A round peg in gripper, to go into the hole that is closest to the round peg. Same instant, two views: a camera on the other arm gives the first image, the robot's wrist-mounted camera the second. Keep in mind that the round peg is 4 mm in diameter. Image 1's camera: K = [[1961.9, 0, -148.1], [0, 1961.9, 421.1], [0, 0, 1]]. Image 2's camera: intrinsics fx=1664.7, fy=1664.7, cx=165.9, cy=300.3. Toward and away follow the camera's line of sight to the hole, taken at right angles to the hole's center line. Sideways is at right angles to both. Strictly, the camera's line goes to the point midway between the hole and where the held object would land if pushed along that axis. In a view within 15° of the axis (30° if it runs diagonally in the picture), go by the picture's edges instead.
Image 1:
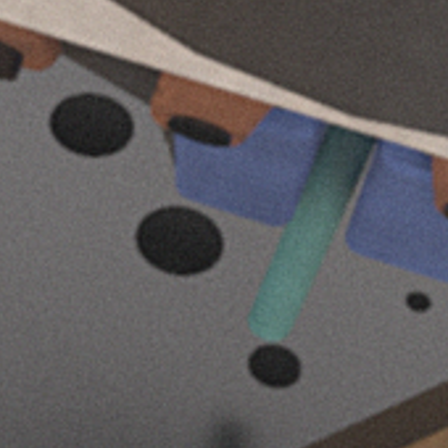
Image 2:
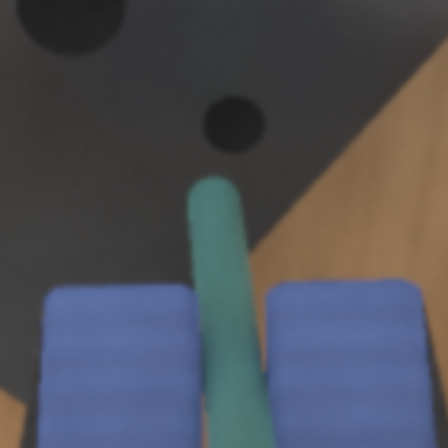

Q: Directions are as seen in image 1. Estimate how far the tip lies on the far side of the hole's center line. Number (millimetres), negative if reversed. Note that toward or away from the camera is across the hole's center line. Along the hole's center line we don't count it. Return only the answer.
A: -2

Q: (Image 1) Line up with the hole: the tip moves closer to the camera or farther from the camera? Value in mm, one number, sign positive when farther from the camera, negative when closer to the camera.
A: 2
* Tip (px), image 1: (269, 322)
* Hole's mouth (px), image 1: (274, 366)
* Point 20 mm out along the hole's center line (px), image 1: (322, 234)
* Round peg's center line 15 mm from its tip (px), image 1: (314, 220)
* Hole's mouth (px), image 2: (233, 125)
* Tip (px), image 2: (213, 201)
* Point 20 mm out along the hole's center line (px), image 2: (237, 236)
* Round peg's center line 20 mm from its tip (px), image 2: (228, 330)
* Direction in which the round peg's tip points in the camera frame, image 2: [-0.02, -0.49, 0.87]
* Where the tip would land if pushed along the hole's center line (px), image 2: (213, 152)
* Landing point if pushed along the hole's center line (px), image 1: (250, 379)

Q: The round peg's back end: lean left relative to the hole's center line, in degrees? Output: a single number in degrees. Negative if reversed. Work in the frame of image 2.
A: -3

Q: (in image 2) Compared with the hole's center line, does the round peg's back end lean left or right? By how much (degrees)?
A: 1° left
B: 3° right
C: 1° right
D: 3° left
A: B
